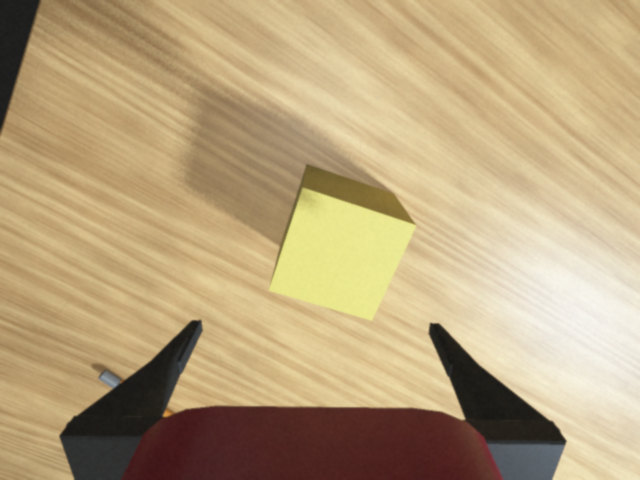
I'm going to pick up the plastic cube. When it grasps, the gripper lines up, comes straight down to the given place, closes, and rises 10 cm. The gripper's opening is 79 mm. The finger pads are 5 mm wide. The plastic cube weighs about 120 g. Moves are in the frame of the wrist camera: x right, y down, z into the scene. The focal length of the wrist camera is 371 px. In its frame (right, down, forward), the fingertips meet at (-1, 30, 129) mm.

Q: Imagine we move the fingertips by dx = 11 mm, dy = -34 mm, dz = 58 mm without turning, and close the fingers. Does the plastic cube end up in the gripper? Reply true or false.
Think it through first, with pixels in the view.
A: Open fingertips: (261, 231) and (417, 233)
Their height above the table: 26 mm
Way in: clear.
The fingers overlap it by 26 mm from their tips.
Width at the pads: 54 mm
Once gripped, the pads press on it about 15° from head-on.
Weight: about 120 g
Center of mass: (337, 237), 5 mm horizontally from the middle of where it's gripped
The pads can hold that.
Answer: true

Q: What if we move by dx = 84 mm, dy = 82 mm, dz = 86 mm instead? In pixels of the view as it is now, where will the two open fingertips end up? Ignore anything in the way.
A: (393, 432) and (529, 434)

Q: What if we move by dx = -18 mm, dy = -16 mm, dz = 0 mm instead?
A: (152, 279) and (378, 282)

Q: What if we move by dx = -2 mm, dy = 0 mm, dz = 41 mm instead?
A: (226, 304) and (397, 306)

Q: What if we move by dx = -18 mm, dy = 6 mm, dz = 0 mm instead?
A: (152, 343) and (378, 346)

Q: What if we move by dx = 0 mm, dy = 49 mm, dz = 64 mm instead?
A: (241, 390) and (393, 392)

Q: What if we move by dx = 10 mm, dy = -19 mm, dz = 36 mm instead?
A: (249, 263) and (426, 266)
